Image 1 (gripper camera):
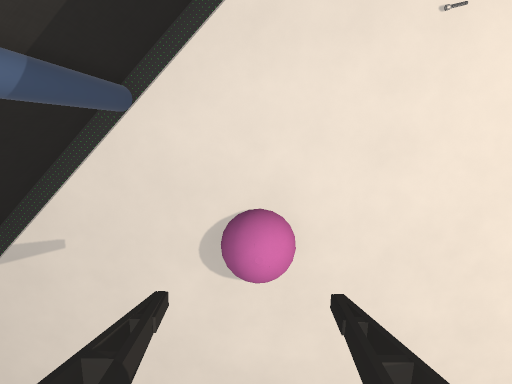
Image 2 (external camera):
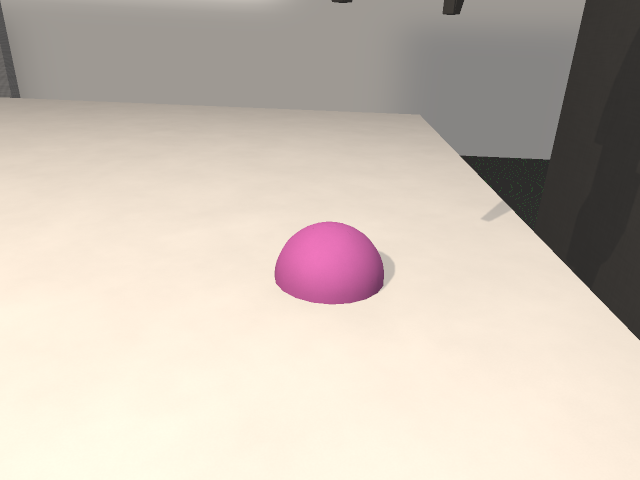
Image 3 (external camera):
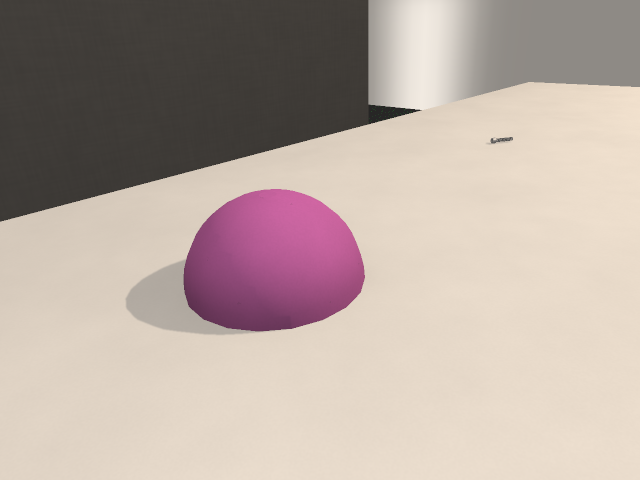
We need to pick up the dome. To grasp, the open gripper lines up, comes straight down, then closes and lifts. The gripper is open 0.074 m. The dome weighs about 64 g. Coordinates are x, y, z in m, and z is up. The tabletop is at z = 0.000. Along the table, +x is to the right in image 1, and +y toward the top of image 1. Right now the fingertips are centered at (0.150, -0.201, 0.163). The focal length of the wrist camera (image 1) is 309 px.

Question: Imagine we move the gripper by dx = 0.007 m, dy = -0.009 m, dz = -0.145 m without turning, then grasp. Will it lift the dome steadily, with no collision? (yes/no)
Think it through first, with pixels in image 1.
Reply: Open fingertips: (219, 221) and (299, 222)
Their height above the table: 0.017 m
Way in: clear.
The fingers overlap it by 0.009 m from their tips.
They meet a corner or a slope.
That's too steep for friction to hold.
Answer: no
